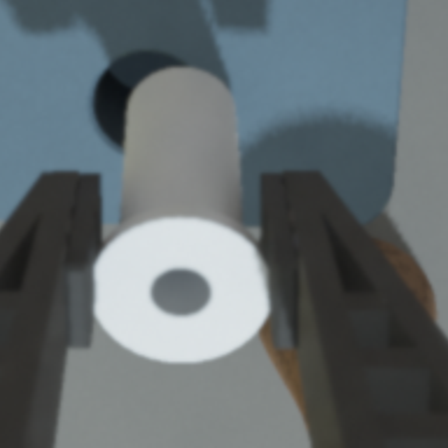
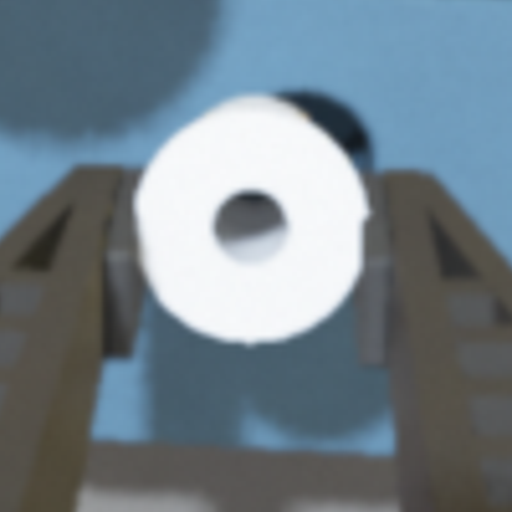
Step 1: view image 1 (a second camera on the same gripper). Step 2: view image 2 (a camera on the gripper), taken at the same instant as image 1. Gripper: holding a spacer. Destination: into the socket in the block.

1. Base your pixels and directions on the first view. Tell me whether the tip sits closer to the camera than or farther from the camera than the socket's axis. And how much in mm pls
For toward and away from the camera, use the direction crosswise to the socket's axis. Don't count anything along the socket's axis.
0.1 mm farther
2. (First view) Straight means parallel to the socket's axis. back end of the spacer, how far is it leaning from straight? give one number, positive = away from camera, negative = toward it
+10°
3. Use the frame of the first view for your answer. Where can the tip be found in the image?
[181, 114]
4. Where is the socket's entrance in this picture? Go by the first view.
[146, 104]
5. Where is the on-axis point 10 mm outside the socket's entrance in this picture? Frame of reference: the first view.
[144, 138]
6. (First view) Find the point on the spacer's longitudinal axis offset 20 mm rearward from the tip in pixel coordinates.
[181, 221]
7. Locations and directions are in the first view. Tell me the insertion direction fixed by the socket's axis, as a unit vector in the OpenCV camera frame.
[0.03, -0.27, 0.96]
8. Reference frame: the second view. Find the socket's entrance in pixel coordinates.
[301, 163]
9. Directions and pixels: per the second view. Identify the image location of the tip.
[254, 168]
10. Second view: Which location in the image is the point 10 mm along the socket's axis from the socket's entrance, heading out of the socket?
[301, 201]
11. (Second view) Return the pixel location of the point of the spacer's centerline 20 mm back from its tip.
[252, 203]
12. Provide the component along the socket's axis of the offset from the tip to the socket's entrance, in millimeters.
2.4
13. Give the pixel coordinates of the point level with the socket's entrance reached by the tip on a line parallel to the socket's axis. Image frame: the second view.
[255, 159]
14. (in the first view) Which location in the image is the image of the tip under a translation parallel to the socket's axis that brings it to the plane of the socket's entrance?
[181, 106]
